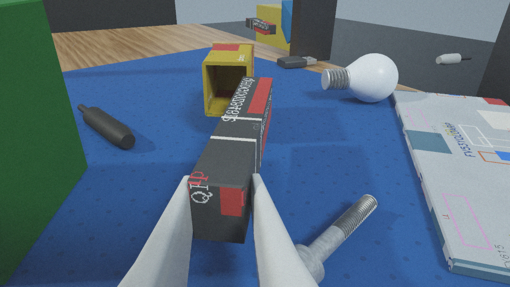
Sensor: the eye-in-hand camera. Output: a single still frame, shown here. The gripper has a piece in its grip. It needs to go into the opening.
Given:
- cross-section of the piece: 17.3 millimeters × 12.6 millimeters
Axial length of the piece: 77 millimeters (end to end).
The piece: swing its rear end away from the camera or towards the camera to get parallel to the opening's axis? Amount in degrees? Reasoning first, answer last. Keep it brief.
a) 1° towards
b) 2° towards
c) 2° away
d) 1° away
If it were straight, the piece would be seen about 20° from end-on
It's seen about 22° from end-on
Its rear end leans 22 - 20 = 2° away from the camera, so its tip points towards the camera
Answer: b
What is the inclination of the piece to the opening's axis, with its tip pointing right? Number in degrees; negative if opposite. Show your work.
Tip at (257, 96)
50 mm back along its center line: (237, 154)
If it were straight, that would be at (255, 153)
The difference has a component of 17.0 px left
At about 3.32 px/mm, that's 17.0 / 3.32 = 5.1 mm
Its rear end leans asin(5.1 / 50) = 6° that way, so its tip points right
Answer: 6
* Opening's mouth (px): (226, 90)
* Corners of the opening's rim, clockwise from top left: (205, 65), (246, 65), (246, 114), (208, 113)
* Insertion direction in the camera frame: [0.02, -0.47, 0.88]
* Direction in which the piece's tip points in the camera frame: [0.13, -0.48, 0.87]
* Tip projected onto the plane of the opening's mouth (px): (257, 92)
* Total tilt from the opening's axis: 6°
